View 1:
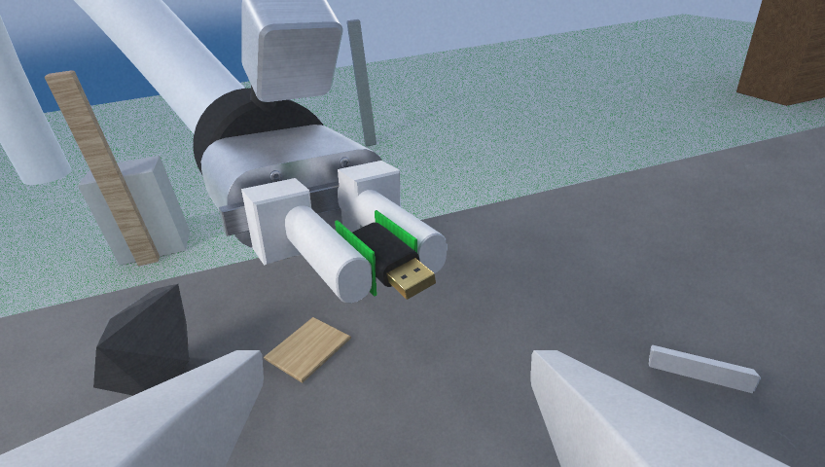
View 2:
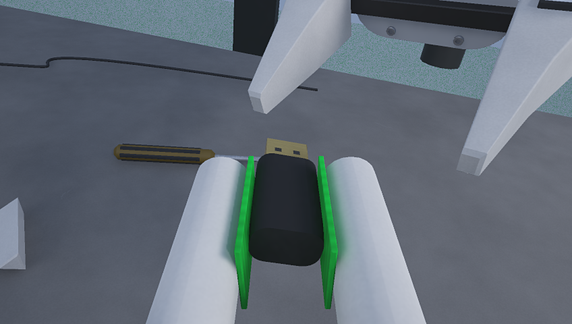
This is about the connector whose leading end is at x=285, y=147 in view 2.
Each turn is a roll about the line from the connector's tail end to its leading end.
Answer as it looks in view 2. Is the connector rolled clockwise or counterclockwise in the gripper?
clockwise
